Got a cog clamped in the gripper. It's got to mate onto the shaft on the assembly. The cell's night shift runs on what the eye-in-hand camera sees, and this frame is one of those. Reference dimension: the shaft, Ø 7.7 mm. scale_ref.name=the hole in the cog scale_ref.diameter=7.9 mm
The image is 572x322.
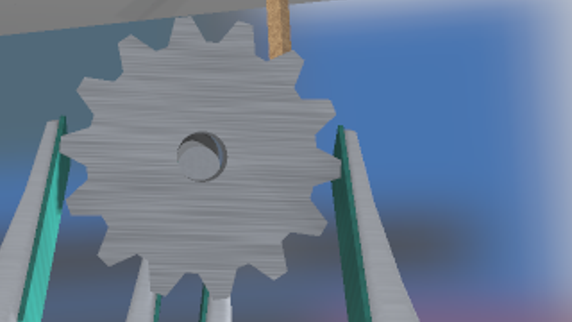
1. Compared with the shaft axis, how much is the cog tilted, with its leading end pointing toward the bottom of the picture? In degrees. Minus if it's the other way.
+2

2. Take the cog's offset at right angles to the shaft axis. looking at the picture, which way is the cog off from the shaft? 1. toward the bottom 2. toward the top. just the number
2

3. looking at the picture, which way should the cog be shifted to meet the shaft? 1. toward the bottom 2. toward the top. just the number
1
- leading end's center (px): (199, 156)
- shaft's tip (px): (198, 167)
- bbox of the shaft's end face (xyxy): [177, 146, 220, 188]
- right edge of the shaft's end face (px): (220, 167)
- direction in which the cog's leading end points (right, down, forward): [-0.05, 0.06, 1.00]
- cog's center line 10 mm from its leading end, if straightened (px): (201, 158)
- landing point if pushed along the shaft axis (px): (198, 154)
